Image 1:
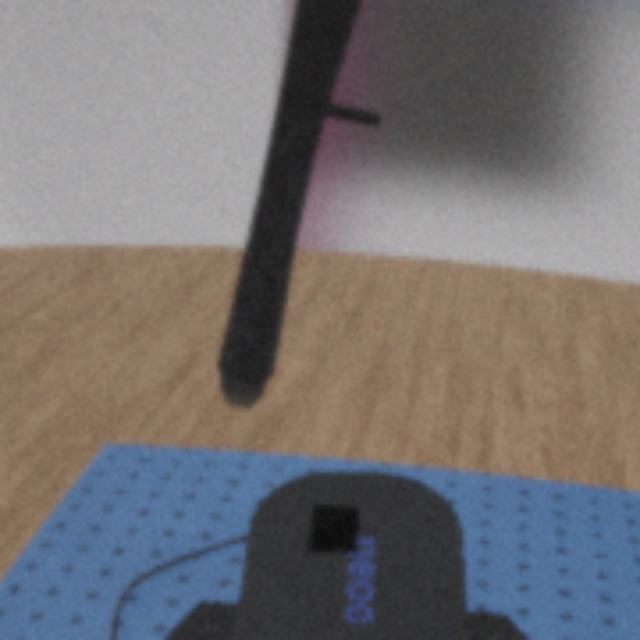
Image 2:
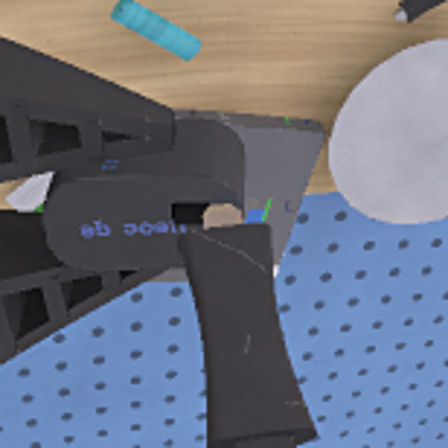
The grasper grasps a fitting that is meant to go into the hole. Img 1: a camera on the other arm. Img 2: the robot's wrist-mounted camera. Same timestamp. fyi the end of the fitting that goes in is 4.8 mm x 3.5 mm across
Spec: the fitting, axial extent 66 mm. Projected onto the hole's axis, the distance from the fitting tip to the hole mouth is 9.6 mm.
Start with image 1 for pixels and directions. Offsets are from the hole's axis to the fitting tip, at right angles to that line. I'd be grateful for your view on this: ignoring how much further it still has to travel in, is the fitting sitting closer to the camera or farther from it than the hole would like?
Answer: farther
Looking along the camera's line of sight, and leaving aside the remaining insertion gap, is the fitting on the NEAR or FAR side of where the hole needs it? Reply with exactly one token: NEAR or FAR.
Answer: FAR
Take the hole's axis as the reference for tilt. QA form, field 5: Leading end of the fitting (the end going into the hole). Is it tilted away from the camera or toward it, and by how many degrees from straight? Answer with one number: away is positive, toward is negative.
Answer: -8°
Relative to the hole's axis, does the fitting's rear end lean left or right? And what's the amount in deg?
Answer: 11° right
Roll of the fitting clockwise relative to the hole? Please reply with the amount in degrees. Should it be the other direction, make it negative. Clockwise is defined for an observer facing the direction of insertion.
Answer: 0
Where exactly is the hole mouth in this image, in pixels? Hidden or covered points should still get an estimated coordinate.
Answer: [333, 528]
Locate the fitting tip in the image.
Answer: [240, 399]
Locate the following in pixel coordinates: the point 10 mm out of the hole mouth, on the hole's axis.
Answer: [335, 435]
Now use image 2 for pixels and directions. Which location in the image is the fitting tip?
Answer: [219, 209]
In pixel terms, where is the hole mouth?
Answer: [191, 213]
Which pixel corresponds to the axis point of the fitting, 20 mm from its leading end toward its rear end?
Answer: [241, 332]
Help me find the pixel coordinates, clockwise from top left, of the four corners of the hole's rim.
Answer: [171, 202], [209, 202], [210, 224], [172, 225]
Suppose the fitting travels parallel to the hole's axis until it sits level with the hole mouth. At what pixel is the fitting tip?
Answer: [222, 169]
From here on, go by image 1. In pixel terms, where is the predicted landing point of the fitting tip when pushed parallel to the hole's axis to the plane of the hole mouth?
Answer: [245, 488]
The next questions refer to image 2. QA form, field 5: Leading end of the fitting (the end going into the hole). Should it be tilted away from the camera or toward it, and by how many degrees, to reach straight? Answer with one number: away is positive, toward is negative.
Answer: 10°
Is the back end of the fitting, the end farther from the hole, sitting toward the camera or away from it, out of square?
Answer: Away from it
